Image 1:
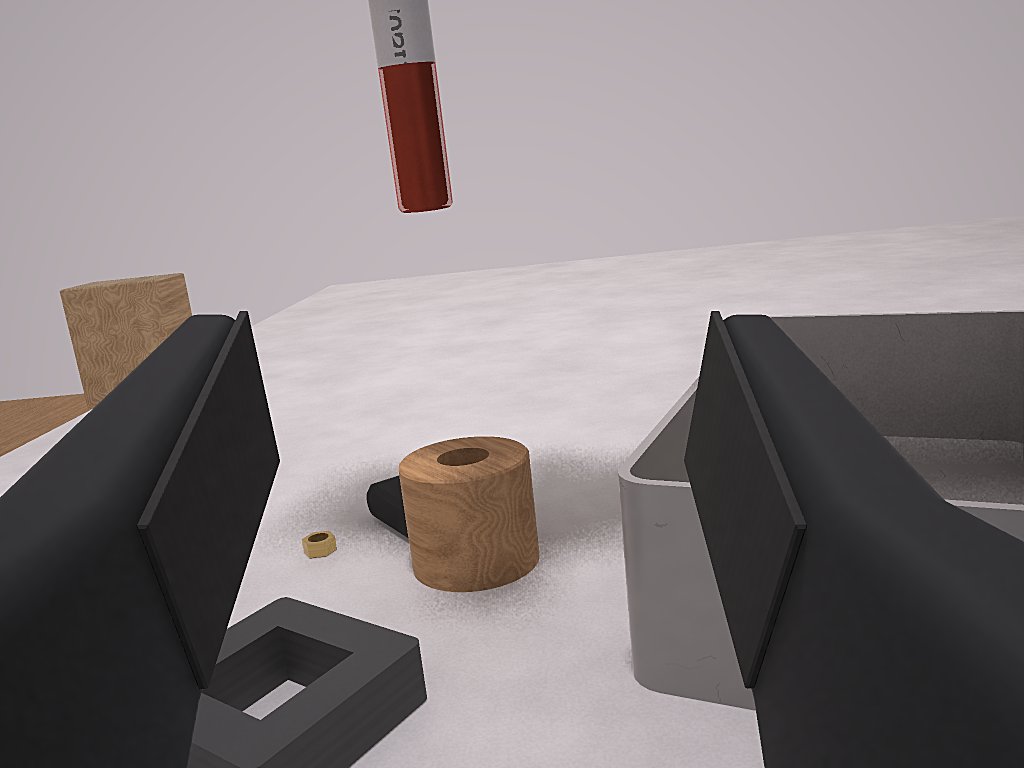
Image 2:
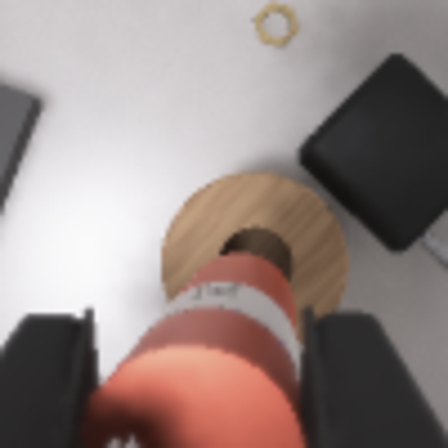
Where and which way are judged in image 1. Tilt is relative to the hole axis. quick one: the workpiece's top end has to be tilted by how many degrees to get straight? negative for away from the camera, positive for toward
-4°
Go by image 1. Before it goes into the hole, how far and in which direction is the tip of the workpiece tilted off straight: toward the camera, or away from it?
4° away from the camera
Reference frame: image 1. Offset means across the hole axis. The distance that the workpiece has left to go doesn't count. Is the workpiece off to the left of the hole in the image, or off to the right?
It's off to the left.
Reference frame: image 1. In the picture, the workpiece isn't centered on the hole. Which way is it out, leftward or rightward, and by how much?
Leftward, 2 mm
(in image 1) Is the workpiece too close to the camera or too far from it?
Too close
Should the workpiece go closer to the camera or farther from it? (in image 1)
Farther
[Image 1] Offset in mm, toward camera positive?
4 mm
